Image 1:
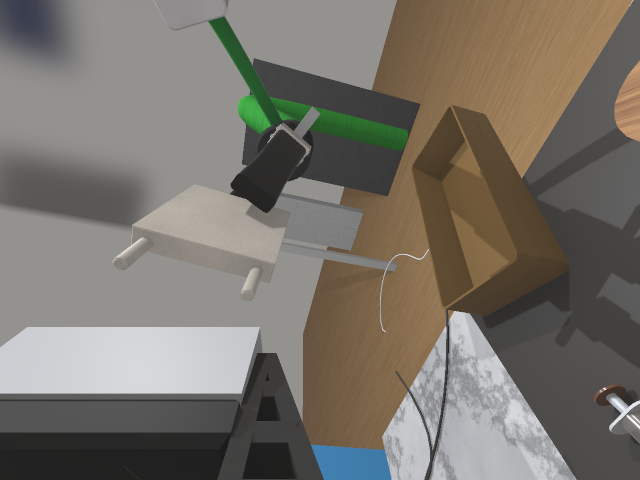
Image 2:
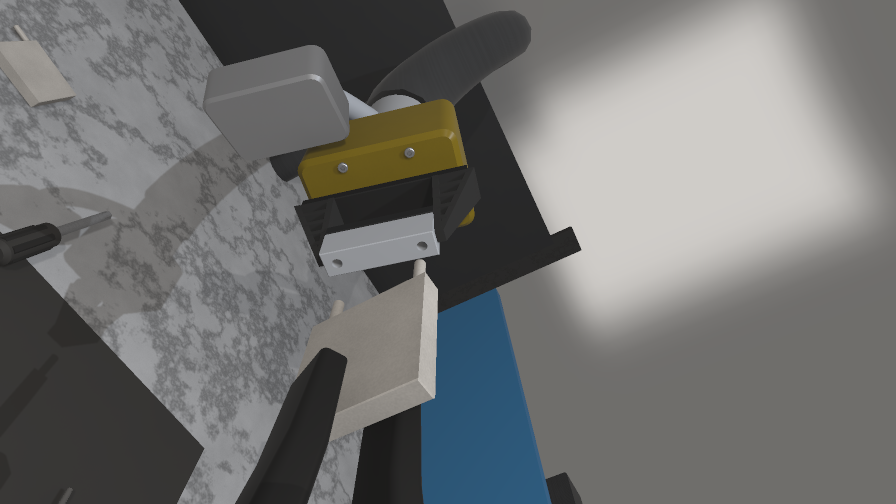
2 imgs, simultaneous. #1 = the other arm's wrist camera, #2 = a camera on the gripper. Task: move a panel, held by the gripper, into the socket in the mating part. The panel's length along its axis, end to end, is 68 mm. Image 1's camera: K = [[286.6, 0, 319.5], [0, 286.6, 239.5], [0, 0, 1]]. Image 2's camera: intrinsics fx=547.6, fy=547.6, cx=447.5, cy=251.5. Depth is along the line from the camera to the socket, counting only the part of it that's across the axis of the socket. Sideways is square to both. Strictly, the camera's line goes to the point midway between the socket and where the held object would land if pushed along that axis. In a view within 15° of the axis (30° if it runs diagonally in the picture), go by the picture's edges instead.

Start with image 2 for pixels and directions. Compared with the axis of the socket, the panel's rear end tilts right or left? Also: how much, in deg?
left, 1.3°
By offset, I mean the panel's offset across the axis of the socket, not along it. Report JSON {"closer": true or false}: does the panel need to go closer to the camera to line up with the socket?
{"closer": false}
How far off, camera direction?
3 mm too close to the camera.
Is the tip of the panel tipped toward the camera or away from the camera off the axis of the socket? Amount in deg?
away, 1.3°
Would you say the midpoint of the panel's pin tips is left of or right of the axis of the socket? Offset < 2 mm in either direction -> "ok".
ok
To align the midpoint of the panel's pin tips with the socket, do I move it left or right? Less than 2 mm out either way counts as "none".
none
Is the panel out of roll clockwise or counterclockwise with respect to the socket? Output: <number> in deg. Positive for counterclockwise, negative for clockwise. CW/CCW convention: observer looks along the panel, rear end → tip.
17.2
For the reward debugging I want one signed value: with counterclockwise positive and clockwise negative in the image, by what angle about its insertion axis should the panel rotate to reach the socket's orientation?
-17.2°
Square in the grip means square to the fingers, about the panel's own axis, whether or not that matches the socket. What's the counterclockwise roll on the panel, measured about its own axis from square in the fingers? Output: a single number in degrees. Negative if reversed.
-22.9
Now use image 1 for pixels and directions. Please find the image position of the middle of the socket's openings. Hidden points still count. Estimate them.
[151, 347]
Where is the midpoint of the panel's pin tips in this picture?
[184, 281]
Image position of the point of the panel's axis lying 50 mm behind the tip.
[232, 218]
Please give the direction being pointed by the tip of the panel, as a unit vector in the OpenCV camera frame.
[-0.01, 0.44, -0.90]
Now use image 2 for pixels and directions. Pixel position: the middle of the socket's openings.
[379, 254]
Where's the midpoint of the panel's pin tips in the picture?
[378, 283]
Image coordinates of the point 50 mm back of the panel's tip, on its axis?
[361, 375]
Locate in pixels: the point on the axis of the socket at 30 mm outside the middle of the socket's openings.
[372, 298]
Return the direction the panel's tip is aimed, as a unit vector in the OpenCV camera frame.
[0.00, -0.52, 0.85]
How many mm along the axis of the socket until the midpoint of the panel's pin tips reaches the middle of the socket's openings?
24 mm
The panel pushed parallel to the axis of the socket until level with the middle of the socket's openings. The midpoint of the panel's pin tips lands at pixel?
[383, 249]
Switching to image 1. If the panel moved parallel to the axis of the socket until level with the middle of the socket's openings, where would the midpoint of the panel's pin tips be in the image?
[137, 340]
